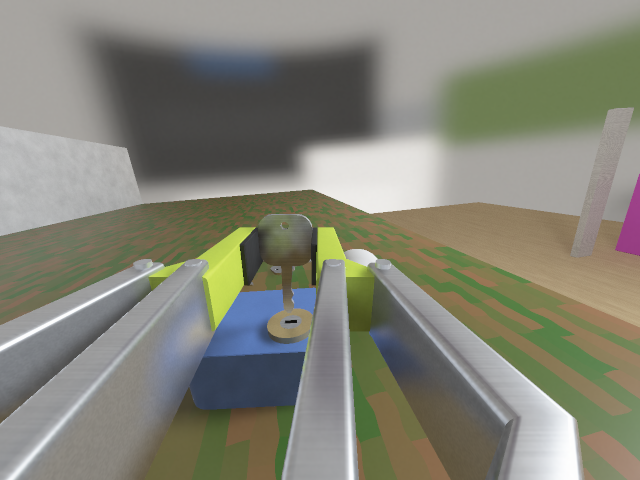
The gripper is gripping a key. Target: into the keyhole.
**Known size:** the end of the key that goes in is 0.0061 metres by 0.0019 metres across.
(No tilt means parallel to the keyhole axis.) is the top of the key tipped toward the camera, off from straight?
yes

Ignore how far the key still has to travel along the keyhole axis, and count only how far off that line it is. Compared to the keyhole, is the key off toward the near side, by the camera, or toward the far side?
Toward the far side, 3.1 mm.

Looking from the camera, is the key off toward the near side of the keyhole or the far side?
Far side

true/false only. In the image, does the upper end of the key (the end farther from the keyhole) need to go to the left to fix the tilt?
true
